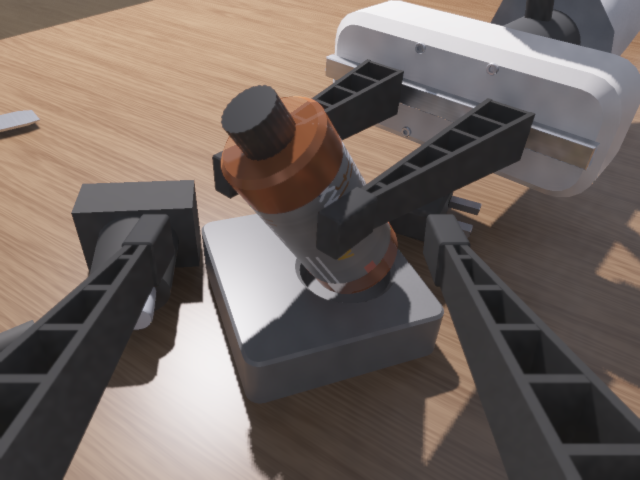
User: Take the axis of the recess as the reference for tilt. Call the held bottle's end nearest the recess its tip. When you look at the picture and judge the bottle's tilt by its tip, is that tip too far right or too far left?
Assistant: The tip is too far right.

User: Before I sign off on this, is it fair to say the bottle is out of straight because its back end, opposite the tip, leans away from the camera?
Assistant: No

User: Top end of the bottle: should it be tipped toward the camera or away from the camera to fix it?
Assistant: away

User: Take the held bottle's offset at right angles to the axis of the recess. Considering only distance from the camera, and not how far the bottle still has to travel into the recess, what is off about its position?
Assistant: It is too close to the camera

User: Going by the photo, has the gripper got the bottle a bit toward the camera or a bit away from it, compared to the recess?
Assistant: A bit toward the camera, 2.8 mm.

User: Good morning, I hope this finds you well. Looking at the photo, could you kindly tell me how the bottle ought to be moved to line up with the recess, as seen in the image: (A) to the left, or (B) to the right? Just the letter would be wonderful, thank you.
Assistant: A
